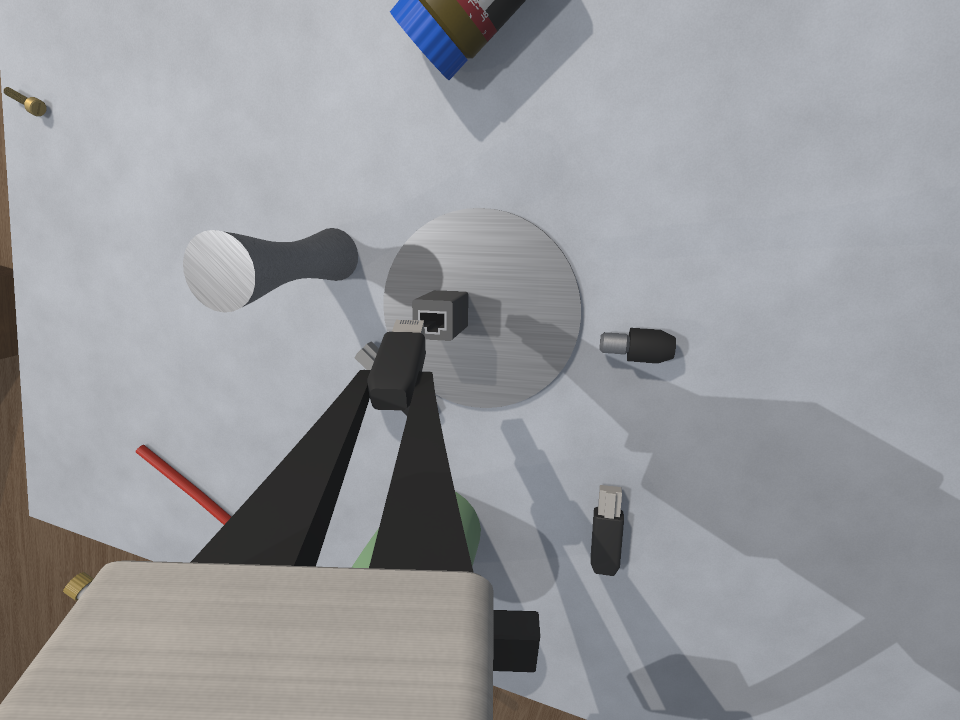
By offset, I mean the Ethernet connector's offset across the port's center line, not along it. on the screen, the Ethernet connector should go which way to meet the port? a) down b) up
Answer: a

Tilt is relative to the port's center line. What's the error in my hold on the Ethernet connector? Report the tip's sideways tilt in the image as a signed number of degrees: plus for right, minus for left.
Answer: -10.2°

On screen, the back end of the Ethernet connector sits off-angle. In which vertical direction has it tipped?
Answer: Down
